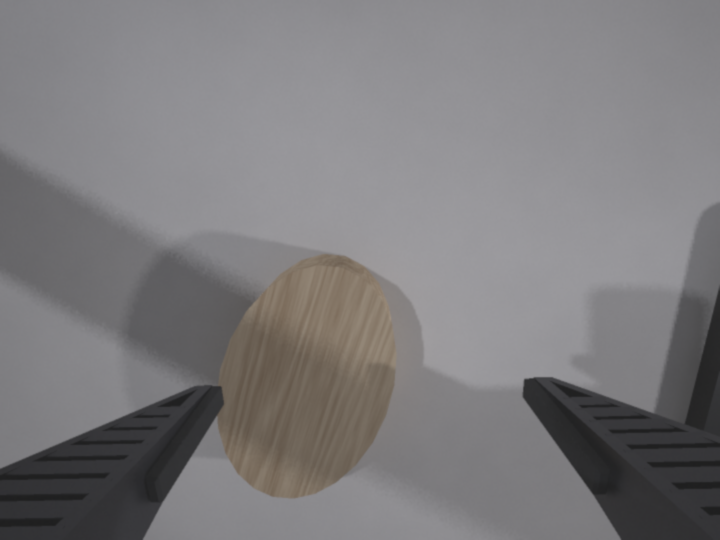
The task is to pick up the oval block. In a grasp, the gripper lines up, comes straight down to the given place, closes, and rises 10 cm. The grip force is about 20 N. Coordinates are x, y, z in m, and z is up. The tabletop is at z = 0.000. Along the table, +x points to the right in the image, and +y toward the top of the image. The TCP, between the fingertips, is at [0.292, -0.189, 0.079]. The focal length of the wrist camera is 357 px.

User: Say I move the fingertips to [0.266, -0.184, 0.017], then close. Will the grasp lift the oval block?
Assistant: No.

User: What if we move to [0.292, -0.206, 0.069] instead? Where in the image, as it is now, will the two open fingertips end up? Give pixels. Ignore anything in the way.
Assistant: [244, 427] and [498, 421]

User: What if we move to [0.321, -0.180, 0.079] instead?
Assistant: [352, 359] and [663, 351]
